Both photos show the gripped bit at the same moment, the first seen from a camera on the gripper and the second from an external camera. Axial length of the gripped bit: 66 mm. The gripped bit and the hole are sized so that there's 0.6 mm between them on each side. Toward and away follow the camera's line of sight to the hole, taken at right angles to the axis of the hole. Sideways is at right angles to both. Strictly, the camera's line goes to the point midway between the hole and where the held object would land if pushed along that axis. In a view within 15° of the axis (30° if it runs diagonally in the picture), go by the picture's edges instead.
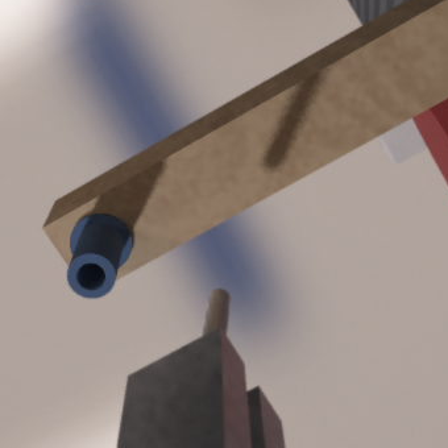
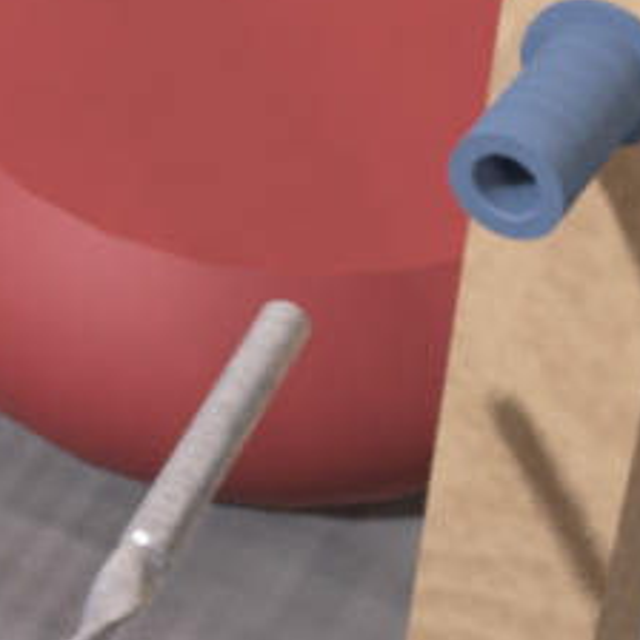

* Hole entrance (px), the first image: (91, 276)
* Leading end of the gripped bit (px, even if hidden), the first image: (219, 298)
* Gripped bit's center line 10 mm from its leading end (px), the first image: (217, 315)
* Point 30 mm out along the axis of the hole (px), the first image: (70, 347)
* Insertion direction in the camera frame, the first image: [0.00, -0.27, 0.96]
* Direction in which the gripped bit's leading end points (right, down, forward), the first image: [0.06, -0.16, 0.99]
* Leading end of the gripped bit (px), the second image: (288, 318)
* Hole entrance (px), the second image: (505, 187)
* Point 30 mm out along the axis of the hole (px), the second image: (322, 413)
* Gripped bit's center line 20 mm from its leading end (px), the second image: (193, 473)
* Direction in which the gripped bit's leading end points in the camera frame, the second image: [0.37, -0.53, 0.77]
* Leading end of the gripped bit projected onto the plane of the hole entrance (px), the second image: (303, 300)
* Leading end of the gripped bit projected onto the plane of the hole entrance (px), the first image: (219, 292)

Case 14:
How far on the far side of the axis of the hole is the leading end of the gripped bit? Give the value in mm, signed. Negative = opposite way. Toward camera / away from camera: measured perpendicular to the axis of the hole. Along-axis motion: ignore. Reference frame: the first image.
0

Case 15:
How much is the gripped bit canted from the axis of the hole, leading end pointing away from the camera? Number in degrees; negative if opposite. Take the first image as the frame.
6

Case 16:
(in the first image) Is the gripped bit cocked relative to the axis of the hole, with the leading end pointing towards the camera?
No

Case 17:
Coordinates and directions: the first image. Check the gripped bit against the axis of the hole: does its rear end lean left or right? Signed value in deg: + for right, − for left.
-4

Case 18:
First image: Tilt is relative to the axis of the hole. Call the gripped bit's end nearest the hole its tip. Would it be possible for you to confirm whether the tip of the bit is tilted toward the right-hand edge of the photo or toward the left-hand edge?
It is tilted toward the right-hand edge.

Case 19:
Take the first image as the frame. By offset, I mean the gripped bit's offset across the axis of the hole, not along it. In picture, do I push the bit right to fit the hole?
No

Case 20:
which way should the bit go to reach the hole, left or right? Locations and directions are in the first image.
left
